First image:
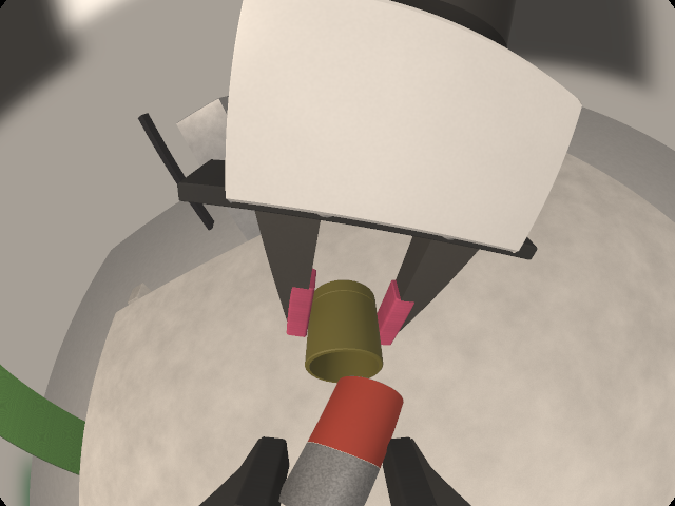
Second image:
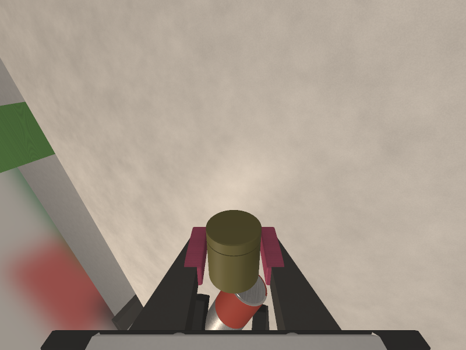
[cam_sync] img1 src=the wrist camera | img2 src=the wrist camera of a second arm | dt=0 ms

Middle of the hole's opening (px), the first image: (344, 368)
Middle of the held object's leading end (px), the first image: (370, 393)
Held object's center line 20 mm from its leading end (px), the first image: (350, 440)
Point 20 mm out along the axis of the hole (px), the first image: (344, 416)
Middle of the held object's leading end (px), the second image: (249, 284)
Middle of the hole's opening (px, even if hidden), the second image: (233, 271)
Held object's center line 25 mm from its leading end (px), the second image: (233, 306)
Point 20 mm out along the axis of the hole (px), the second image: (233, 293)
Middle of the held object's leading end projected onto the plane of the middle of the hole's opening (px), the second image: (249, 272)
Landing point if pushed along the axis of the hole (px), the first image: (368, 368)
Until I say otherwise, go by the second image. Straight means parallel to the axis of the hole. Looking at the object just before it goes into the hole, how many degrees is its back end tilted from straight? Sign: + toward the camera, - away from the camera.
-2°
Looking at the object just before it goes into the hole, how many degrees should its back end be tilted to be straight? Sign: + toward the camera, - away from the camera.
+2°
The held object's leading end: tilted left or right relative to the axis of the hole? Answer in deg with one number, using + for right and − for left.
23
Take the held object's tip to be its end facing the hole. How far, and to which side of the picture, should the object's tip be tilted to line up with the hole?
23° to the left
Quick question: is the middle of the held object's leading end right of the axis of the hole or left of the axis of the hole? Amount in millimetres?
10 mm right
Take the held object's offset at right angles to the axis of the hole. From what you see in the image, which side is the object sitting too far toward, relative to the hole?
The right
